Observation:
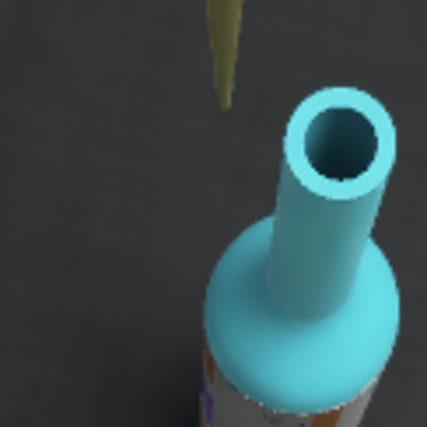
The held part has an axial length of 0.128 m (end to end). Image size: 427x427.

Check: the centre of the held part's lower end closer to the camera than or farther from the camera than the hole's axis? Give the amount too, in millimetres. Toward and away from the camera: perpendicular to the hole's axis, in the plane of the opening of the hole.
2.4 mm closer
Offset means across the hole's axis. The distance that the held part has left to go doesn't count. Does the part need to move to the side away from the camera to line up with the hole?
Yes
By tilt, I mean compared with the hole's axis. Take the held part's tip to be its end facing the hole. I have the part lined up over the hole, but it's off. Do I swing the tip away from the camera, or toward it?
Away from the camera.
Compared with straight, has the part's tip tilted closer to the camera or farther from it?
Closer to the camera.
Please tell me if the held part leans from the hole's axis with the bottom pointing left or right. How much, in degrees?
1° right
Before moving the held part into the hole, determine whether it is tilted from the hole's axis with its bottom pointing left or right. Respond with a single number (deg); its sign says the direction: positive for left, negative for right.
-1
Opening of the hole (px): (340, 143)
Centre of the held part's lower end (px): (224, 105)
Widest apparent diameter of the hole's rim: 75 px
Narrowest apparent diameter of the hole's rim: 74 px
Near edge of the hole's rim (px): (335, 180)
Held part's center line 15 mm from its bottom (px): (224, 38)
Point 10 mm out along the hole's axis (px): (348, 108)
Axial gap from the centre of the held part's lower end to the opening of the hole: 12.4 mm
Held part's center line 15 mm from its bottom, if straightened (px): (226, 43)
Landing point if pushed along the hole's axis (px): (222, 149)
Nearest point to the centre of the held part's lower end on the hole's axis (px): (350, 99)
